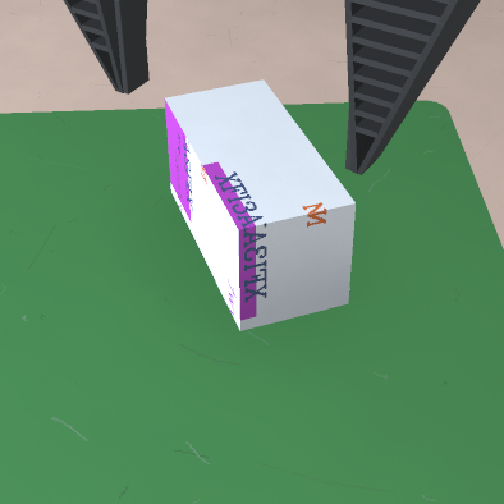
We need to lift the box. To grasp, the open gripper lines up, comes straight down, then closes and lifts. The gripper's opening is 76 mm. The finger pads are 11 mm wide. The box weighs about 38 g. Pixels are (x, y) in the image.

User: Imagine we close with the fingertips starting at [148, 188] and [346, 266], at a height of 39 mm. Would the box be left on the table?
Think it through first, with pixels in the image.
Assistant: Way in: clear.
The fingers overlap it by 5 mm from their tips.
They meet a corner or a slope.
That's too steep for friction to hold.
Answer: Yes.
